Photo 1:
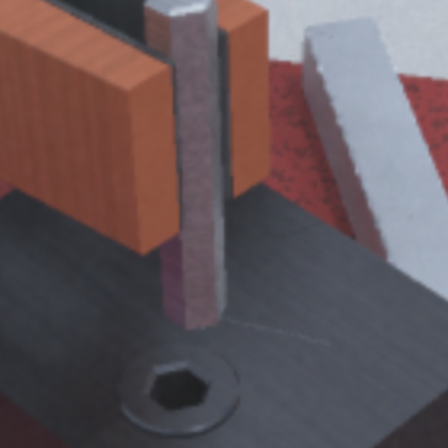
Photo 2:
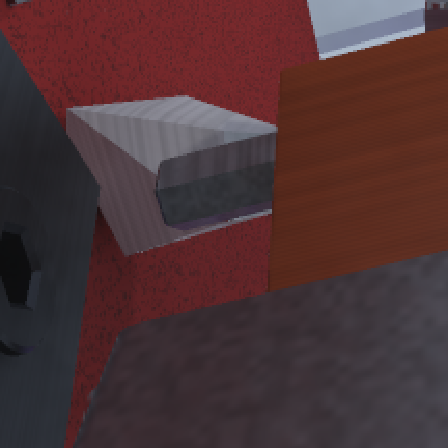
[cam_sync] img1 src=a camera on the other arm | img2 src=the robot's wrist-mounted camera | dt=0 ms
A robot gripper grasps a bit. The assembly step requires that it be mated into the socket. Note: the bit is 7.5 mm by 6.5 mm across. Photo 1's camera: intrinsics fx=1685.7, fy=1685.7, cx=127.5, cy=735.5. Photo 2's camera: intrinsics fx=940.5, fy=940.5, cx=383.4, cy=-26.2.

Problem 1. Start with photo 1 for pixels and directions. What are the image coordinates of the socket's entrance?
[177, 385]
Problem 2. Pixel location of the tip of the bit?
[195, 313]
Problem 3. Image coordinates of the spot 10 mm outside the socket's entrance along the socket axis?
[175, 326]
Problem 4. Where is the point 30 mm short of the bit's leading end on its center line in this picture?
[184, 82]
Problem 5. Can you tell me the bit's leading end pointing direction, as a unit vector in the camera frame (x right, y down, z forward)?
[0.07, 0.61, 0.79]
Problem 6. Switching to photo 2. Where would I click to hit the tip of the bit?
[168, 196]
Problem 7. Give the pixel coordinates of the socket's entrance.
[20, 265]
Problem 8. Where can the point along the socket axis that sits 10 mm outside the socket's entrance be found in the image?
[119, 238]
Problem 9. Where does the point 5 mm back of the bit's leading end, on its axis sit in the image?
[215, 185]
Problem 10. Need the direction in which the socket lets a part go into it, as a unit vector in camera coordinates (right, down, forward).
[-0.96, 0.27, 0.02]
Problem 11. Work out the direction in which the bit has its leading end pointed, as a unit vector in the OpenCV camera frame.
[-0.96, 0.26, 0.11]
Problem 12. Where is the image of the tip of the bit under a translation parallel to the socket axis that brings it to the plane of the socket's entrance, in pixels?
[26, 235]
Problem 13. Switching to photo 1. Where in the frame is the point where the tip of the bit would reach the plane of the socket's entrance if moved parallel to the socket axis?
[197, 401]
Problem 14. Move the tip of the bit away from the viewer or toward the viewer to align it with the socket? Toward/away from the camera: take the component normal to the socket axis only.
Away
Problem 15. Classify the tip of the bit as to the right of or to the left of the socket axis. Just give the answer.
Right
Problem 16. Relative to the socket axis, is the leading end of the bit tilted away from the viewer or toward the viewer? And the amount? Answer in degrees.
Toward, 5°
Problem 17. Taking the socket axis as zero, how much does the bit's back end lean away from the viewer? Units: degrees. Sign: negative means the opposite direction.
5
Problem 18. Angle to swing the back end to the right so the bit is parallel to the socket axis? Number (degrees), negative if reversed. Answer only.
1
